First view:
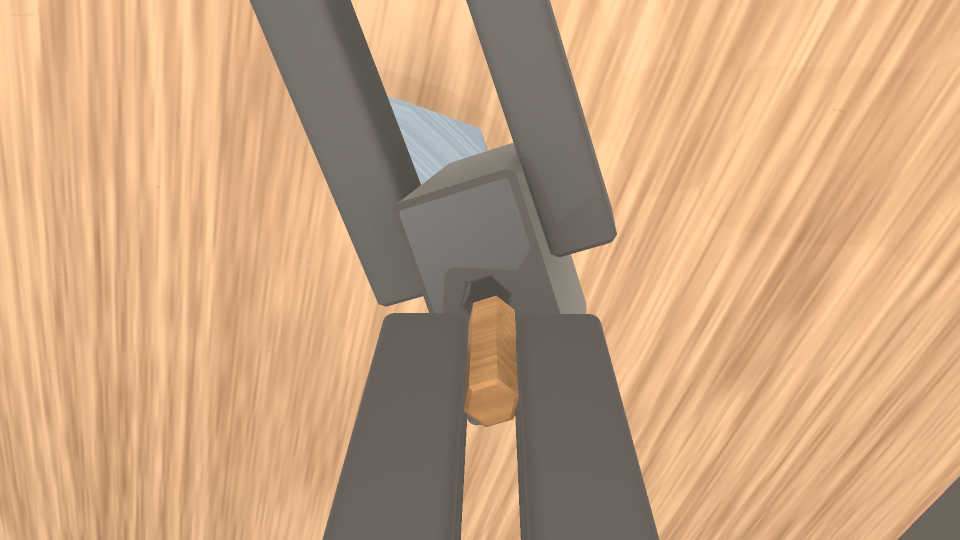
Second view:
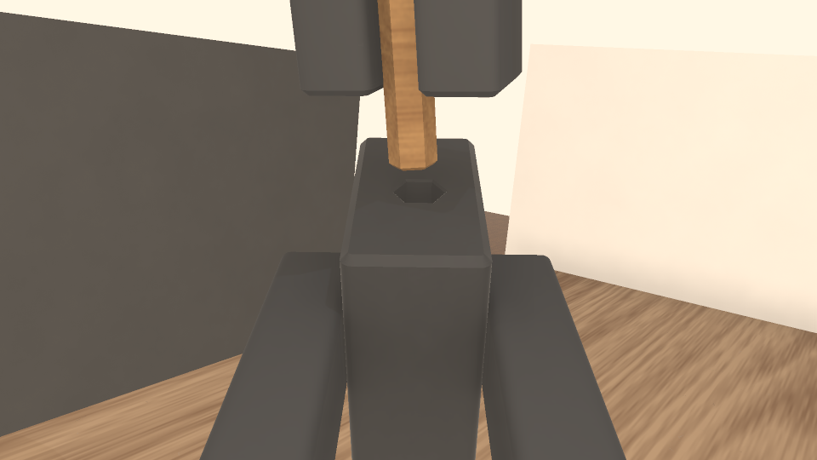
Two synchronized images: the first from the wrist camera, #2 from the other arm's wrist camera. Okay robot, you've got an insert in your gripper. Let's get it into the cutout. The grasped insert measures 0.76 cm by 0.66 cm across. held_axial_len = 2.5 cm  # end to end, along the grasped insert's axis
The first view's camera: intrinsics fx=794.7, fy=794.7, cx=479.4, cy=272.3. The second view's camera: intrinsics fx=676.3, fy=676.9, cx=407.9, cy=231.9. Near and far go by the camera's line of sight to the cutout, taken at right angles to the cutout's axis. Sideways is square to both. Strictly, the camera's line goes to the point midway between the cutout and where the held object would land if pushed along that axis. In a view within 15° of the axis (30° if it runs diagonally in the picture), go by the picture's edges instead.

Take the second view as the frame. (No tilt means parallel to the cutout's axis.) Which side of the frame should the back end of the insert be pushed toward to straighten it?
Right
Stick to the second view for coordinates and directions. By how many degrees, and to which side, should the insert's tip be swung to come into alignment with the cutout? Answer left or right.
4 degrees, left
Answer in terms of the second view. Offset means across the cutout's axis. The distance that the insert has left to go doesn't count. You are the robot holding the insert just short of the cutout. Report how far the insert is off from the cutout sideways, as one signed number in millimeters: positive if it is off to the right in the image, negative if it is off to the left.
-0.9 mm
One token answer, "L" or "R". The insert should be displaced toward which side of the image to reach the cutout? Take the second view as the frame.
R
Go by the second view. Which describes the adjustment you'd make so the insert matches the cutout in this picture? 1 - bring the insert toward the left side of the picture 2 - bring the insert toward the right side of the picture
2
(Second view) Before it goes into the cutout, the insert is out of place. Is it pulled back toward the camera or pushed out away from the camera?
Pushed out
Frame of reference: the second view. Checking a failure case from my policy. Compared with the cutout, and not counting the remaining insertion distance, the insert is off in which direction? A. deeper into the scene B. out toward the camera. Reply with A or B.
A
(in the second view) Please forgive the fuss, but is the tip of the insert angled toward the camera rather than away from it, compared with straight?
Yes
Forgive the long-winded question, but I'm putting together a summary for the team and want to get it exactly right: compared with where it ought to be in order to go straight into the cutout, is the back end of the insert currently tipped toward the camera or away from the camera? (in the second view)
Away
